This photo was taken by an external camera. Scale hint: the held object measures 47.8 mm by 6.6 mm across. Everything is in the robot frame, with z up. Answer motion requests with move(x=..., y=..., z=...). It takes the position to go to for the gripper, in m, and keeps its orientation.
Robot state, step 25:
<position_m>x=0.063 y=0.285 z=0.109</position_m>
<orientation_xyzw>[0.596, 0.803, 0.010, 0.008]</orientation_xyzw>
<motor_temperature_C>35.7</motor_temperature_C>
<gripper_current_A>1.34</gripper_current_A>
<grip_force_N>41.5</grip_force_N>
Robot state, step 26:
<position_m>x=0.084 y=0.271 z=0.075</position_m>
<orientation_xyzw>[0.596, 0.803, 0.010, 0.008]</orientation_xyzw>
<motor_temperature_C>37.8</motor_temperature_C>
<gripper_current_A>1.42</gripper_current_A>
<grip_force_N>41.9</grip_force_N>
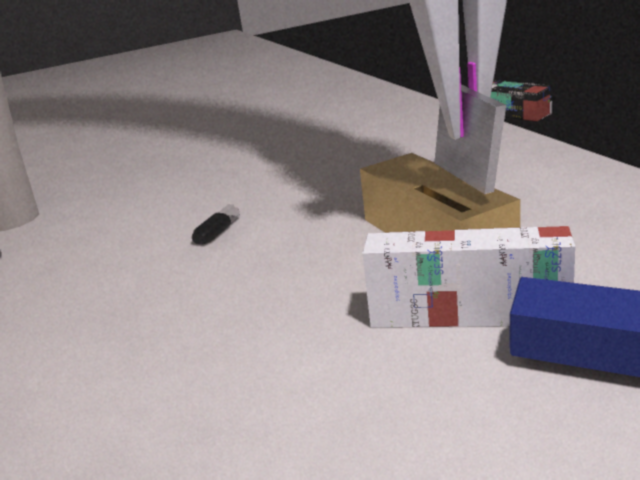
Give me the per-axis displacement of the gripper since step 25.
x=0.021 y=-0.014 z=-0.034

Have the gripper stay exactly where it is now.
move(x=0.084, y=0.271, z=0.075)
